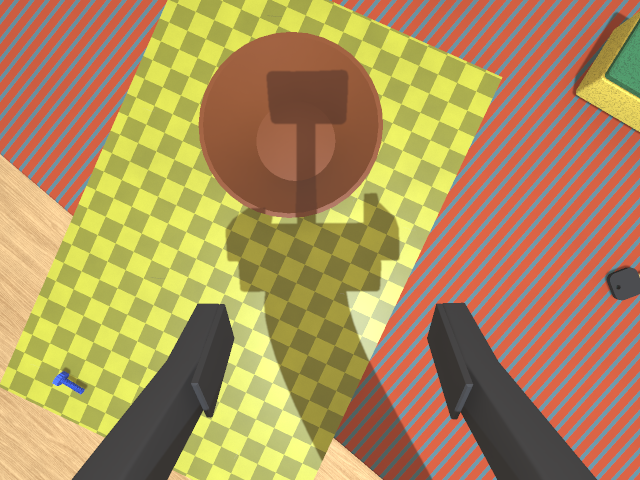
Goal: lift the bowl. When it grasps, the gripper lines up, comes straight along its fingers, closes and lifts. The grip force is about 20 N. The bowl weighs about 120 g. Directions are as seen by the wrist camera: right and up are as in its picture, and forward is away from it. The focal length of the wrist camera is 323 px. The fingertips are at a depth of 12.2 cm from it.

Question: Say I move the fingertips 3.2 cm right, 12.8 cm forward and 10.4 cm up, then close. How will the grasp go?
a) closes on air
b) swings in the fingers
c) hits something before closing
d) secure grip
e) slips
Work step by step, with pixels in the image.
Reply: Open fingertips: (317, 146) and (415, 145)
Their height above the table: 3.9 cm
Way in: clear.
The fingers overlap it by 1.4 cm from their tips.
Width at the pads: 1.6 cm
Once gripped, the pads press on it about 20° from head-on.
Weight: about 120 g
Center of mass: (293, 135)
That's more twist than the pads can resist.
Answer: b
